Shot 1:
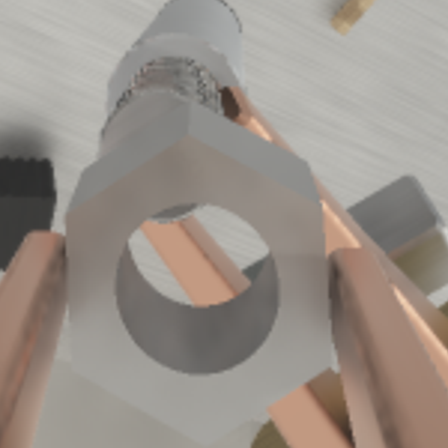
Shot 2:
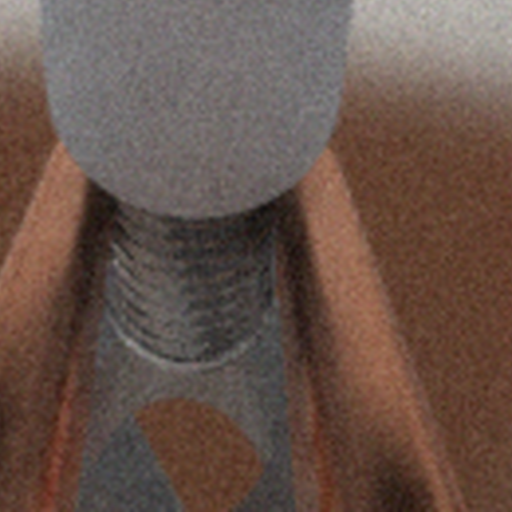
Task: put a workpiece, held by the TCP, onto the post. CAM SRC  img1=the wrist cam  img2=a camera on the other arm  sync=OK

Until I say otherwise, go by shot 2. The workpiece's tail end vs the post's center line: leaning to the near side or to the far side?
near side
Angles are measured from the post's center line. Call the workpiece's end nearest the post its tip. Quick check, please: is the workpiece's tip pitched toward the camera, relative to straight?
No
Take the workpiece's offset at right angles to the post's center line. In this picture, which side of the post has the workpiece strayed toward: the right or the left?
It has strayed toward the left.
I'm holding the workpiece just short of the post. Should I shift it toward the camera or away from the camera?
I should shift it away from the camera.
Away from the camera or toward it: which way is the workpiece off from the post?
toward
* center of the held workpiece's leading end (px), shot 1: [198, 231]
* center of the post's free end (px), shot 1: [159, 156]
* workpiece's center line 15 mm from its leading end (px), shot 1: [197, 281]
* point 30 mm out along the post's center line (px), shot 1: [139, 221]
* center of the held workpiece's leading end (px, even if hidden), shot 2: [178, 414]
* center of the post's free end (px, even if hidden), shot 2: [188, 280]
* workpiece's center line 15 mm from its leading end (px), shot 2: [179, 486]
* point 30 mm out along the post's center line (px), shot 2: [185, 405]
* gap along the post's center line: 7.2 mm
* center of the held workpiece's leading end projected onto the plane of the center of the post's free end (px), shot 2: [178, 383]
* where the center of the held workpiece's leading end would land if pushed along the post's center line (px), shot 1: [200, 215]
